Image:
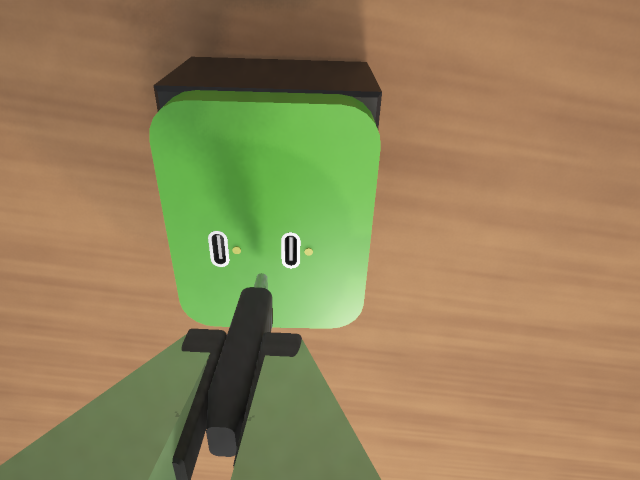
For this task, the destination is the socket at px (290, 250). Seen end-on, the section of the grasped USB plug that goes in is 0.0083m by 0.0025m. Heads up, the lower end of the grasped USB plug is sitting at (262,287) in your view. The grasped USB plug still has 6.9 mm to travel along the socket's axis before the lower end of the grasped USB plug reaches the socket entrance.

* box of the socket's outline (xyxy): [284, 235, 297, 265]
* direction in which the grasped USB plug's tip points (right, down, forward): [0.05, -0.51, 0.86]
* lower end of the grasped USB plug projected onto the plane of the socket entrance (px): (265,269)

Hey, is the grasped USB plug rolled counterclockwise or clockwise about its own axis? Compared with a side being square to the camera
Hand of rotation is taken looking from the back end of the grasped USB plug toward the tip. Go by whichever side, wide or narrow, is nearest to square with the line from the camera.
counterclockwise

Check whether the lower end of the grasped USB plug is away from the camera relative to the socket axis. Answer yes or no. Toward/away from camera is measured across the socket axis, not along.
yes

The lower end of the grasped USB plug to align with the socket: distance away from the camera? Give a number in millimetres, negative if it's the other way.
-6.5

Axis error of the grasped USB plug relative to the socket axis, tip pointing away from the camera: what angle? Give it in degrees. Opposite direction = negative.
2

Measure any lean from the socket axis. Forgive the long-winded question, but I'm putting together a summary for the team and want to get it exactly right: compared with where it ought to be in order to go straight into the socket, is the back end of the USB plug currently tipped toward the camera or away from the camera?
Toward

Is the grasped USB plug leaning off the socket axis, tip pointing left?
no

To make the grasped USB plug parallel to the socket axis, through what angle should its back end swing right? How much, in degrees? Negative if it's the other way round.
3
